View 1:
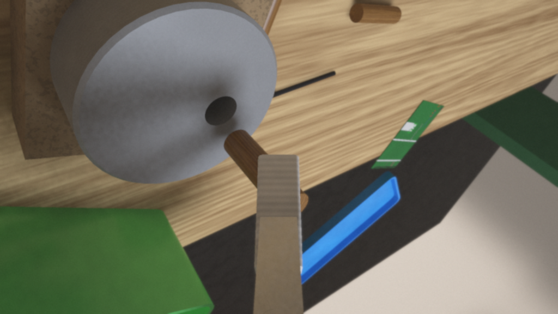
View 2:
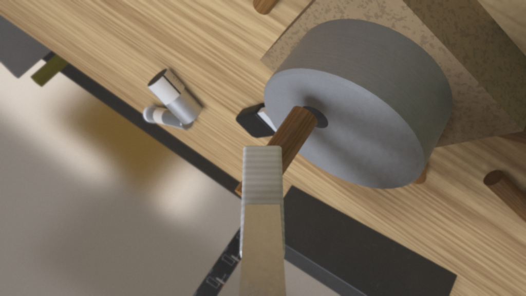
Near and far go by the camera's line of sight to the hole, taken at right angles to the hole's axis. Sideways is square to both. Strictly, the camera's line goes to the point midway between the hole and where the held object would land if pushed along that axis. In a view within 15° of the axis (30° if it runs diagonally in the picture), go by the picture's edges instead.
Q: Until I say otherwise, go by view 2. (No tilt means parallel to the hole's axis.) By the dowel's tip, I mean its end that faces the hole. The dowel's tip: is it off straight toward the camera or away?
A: Toward, by 6°.
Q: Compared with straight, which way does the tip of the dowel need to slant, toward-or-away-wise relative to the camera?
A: Away from the camera
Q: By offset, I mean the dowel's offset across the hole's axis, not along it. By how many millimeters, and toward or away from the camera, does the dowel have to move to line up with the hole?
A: 9.7 mm away from the camera.
